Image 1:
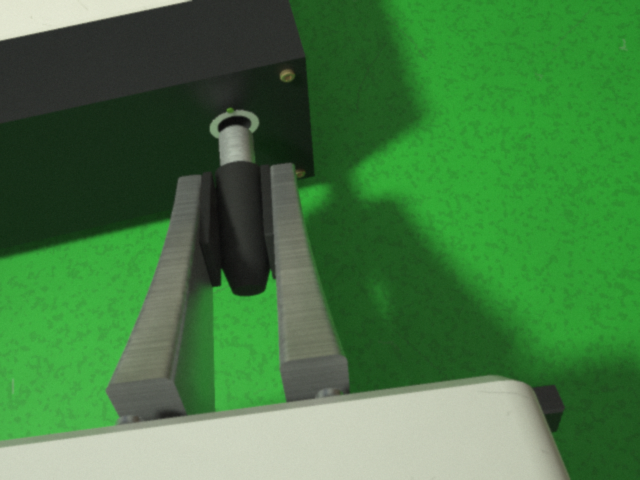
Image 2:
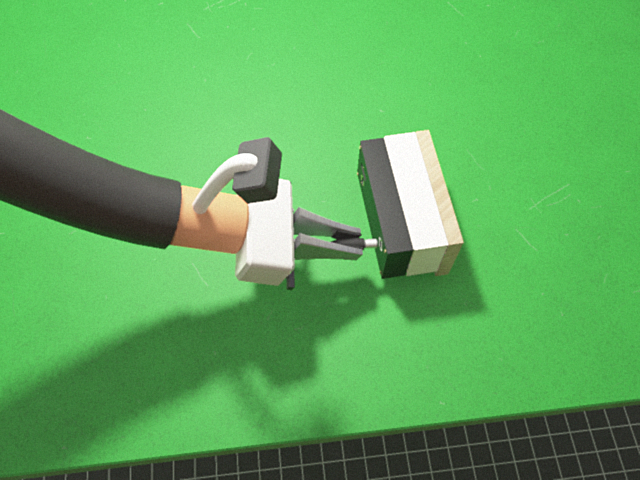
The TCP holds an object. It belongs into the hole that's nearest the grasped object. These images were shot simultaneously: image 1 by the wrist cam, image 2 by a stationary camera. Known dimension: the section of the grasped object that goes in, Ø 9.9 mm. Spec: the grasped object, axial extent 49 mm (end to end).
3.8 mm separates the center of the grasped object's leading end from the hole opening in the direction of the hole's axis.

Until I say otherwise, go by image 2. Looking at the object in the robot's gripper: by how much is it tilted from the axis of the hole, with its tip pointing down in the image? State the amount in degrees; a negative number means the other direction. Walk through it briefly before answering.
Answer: Tip at [377, 243]
30 mm back along its center line: [348, 244]
If it were straight, that would be at [349, 247]
The difference has a component of 3.1 px up in the image
At about 0.95 px/mm, that's 3.1 / 0.95 = 3.3 mm
Its tail end leans asin(3.3 / 30) = 6° that way, so its tip points down in the image
Final answer: 6

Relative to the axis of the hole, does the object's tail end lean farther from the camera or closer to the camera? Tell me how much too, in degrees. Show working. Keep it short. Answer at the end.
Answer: If it were straight, the object would be seen about 80° from end-on
It's seen about 83° from end-on
Its tail end leans 83 - 80 = 3° farther from the camera, so its tip points closer to the camera
Final answer: Farther, 3°

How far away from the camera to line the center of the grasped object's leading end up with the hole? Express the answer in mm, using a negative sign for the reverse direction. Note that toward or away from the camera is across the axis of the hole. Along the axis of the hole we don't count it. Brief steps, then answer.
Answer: Image 2: tip at [377, 243], hole at [380, 244]
Image 1: tip at [235, 132], hole at [234, 125]
Let g be the gap along the axis, d the offset away from image 2's camera, and s the offset downward in image 2
s ≈ -1.1 mm
In image 2 it looks 3.4 mm out along the axis: 0.98 g + 0.17 d = 3.4
In image 1 it looks -0.1 mm across the axis (right is positive): -0.41 d + 0.91 s = -0.1
Solving: g = 3.9 mm, d = -2.2 mm
Final answer: 2.2
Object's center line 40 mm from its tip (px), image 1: [246, 257]
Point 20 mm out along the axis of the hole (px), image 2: [362, 246]
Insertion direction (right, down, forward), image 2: [0.99, -0.15, 0.08]
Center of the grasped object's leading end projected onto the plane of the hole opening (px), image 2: [380, 243]
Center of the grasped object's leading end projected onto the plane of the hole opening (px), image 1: [232, 121]

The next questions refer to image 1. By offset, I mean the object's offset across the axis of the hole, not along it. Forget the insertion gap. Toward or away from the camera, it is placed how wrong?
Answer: Too much toward the camera
